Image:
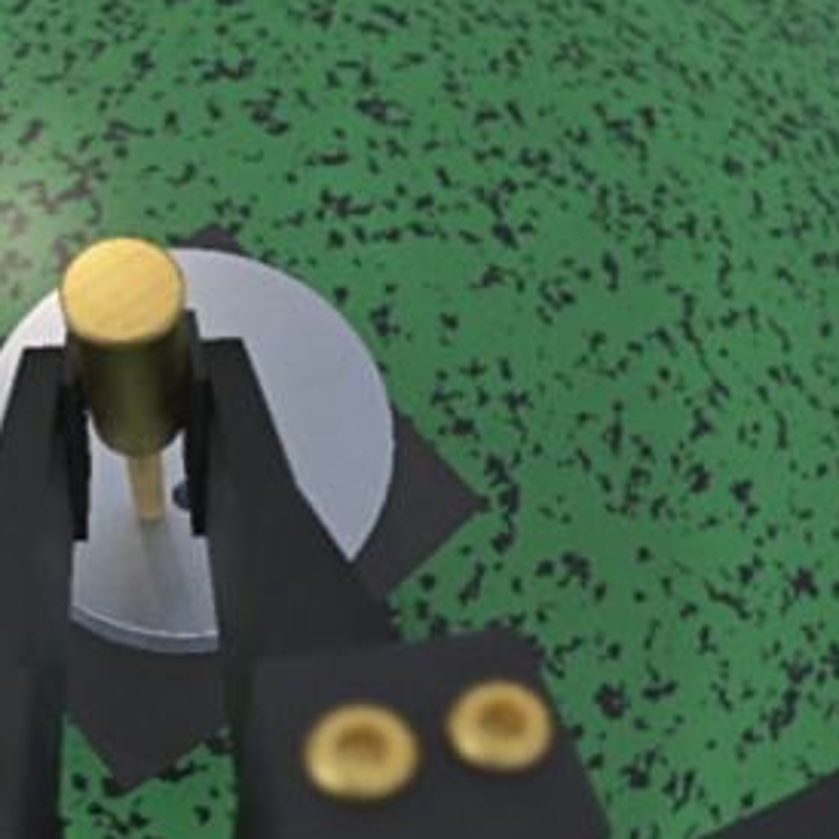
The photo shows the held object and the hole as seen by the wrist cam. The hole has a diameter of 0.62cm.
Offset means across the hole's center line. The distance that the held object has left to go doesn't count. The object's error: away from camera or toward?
Toward the camera.

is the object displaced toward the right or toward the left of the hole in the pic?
toward the left

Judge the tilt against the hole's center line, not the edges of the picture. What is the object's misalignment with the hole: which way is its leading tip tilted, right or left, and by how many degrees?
Right, 2 degrees

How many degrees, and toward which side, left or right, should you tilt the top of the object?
2 degrees, right
